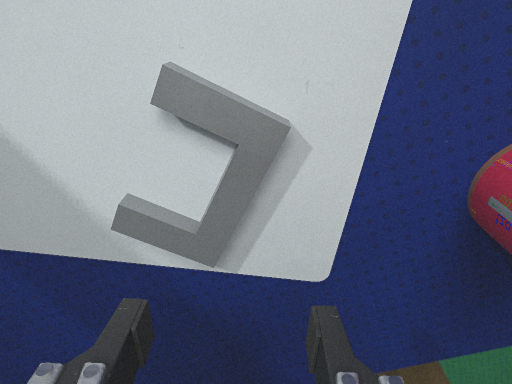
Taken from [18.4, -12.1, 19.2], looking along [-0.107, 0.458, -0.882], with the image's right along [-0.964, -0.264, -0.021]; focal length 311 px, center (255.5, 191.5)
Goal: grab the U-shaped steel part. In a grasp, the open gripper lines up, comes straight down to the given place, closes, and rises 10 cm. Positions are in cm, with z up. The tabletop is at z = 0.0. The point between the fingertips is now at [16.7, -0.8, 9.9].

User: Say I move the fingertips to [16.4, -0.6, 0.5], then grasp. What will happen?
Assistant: A finger hits the U-shaped steel part on the way in.

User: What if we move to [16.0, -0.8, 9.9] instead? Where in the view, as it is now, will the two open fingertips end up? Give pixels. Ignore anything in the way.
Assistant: [167, 321] and [323, 327]

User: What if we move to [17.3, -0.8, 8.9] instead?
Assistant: [144, 296] and [291, 302]

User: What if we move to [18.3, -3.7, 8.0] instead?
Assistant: [135, 232] and [289, 238]
